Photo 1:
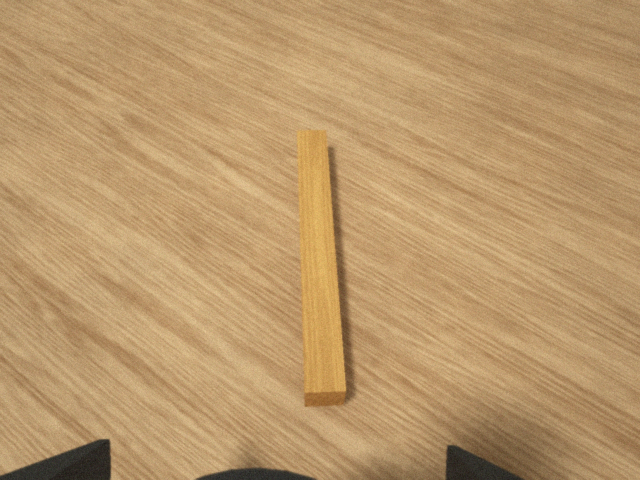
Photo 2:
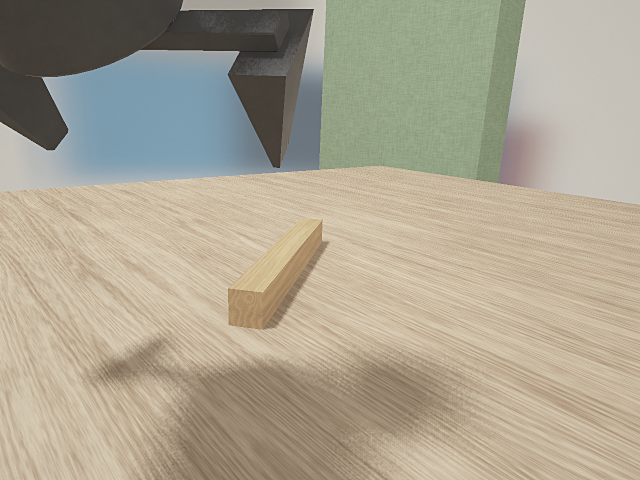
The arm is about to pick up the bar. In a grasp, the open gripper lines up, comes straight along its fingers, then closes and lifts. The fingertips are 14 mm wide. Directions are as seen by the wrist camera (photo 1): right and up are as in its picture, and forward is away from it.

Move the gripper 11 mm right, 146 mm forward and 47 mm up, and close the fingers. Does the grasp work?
Yes.

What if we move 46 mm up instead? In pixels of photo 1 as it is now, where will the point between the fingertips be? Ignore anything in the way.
(278, 311)

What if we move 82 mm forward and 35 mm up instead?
(293, 310)

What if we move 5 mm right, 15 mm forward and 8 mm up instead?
(298, 418)
